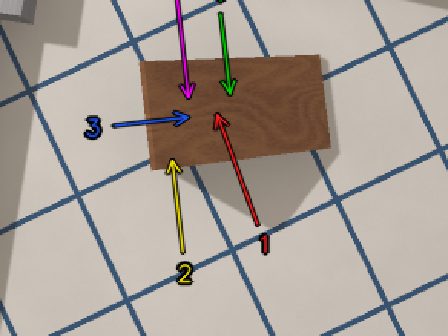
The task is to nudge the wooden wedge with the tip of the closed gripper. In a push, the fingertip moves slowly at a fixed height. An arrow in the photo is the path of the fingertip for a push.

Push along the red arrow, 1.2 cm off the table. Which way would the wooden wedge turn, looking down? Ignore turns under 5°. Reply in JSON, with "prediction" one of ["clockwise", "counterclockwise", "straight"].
{"prediction": "straight"}
